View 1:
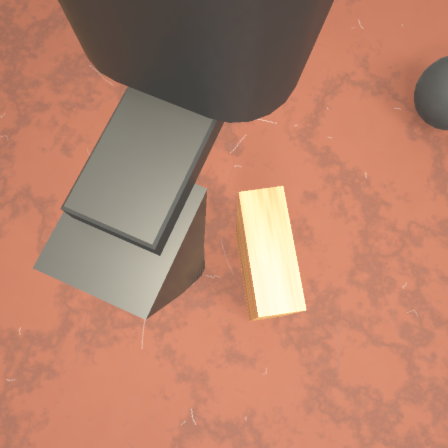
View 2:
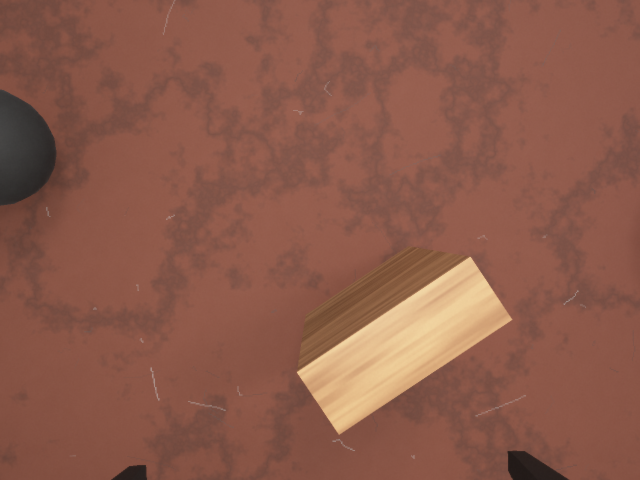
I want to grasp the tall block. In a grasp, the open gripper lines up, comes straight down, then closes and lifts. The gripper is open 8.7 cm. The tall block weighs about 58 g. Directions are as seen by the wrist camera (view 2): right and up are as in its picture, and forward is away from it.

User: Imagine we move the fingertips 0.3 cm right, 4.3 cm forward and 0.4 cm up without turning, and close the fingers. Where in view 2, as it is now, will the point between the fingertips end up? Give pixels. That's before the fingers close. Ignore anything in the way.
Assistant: [335, 390]

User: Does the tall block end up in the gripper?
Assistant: No
